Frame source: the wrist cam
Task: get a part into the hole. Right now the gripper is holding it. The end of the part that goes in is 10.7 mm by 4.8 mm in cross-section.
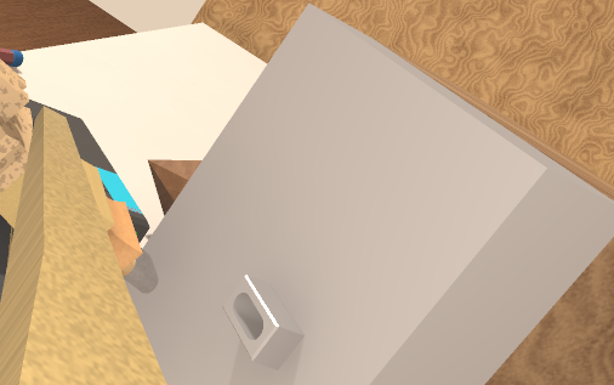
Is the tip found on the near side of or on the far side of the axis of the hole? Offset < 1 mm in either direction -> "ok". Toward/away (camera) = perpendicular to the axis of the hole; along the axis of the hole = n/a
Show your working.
Tip at (146, 273), hole at (247, 315)
Gap along the axis ≈ 14.4 mm
Pushed straight in, it lands at (201, 294)
Its miss has a component of 50.4 px to the far side
Scale that way ≈ 3.16 px/mm
Offset = 50.4 / 3.16 = 15.9 mm
Final answer: far side
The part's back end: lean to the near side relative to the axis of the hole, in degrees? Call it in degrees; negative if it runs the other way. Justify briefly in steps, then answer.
If it were straight, the part would be seen about 58° from end-on
It's seen about 52° from end-on
Its back end leans 58 - 52 = 6° to the near side, so its tip points to the far side
Final answer: 6
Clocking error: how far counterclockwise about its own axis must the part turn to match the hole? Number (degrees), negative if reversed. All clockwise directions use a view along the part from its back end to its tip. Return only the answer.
4
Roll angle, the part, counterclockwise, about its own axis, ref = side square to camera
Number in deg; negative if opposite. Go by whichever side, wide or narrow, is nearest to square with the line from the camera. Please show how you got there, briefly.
Across its tip, its midline runs from (138, 280) to (154, 267)
Square to the camera, that would run from (140, 282) to (153, 264)
So it's rolled about 23° clockwise
Final answer: -23
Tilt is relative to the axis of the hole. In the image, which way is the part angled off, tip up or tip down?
Tip down
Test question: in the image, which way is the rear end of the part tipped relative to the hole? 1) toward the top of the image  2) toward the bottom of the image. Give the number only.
1
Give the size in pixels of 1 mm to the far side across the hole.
3.5
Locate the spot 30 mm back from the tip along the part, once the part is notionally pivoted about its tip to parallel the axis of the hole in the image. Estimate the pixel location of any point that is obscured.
(20, 226)
